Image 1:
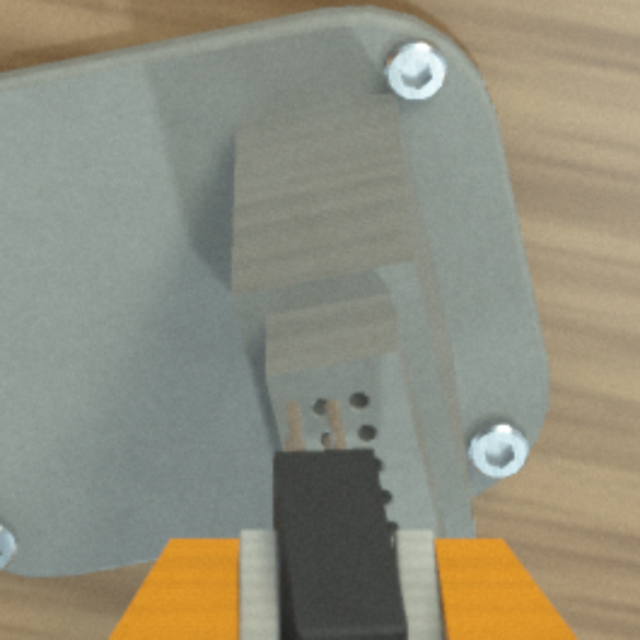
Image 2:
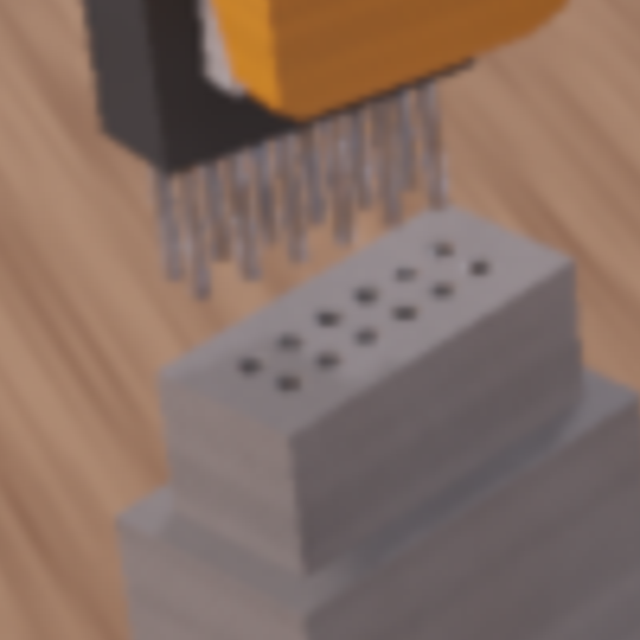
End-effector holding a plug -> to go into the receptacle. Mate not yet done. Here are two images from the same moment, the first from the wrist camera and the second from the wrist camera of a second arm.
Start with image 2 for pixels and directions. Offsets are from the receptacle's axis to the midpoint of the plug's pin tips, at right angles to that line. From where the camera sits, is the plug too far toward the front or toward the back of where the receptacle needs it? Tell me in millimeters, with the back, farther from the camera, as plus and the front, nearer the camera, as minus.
-5.2 mm

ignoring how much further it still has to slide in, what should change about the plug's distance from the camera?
make it farther

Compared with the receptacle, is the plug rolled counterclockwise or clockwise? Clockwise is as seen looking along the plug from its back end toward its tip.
Clockwise

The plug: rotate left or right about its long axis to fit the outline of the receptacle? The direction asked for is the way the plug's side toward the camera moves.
Right

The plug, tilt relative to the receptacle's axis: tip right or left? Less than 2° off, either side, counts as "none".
none

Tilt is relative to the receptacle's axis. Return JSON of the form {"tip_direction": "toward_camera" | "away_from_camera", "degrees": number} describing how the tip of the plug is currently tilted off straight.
{"tip_direction": "toward_camera", "degrees": 5}

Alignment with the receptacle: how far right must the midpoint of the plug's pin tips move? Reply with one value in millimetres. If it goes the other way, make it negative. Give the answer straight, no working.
2.4

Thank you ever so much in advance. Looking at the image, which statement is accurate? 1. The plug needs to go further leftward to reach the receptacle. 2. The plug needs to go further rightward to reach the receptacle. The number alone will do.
2
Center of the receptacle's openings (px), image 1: (359, 486)
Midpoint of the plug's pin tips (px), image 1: (311, 492)
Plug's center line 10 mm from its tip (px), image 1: (326, 590)
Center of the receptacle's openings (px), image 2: (367, 314)
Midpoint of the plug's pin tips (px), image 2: (307, 241)
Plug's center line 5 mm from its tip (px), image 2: (295, 143)
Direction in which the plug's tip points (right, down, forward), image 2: [0.09, 0.90, 0.43]
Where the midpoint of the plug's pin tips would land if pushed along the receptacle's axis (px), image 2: (323, 379)
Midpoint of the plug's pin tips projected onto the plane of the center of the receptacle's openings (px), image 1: (309, 426)
